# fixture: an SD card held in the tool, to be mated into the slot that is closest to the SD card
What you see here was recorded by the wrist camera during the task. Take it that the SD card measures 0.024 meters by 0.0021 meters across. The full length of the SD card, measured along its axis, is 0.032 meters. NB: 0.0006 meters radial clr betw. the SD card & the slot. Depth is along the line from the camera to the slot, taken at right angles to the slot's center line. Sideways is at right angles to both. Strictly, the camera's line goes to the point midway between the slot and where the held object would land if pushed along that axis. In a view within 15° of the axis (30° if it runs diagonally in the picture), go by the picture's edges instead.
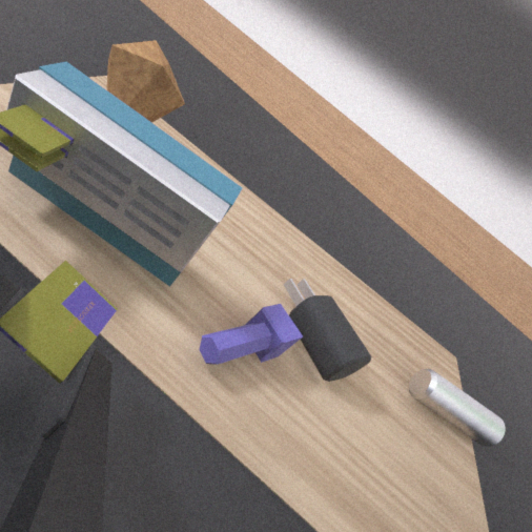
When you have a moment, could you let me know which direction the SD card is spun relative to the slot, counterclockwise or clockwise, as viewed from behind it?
Clockwise
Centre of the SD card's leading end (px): (90, 285)
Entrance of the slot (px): (148, 229)
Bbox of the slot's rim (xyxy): [122, 209, 174, 248]
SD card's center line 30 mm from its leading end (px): (33, 348)
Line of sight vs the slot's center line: 38°
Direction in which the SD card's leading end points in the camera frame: [0.32, -0.46, 0.83]
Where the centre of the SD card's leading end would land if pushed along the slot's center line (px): (144, 227)
